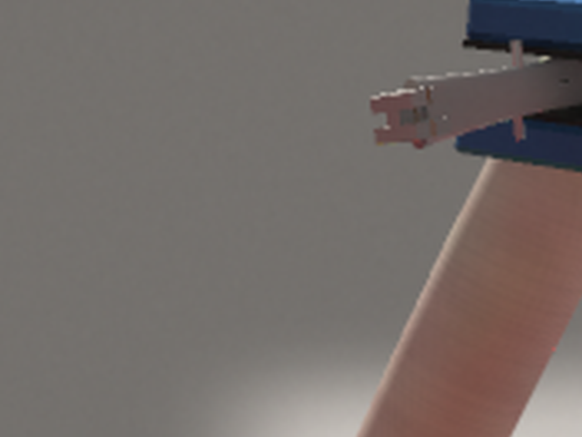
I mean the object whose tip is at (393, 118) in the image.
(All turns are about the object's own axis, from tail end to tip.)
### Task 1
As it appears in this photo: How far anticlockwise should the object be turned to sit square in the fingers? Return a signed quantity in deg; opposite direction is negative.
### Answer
-15
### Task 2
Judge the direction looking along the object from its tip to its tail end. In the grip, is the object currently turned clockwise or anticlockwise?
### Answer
anticlockwise
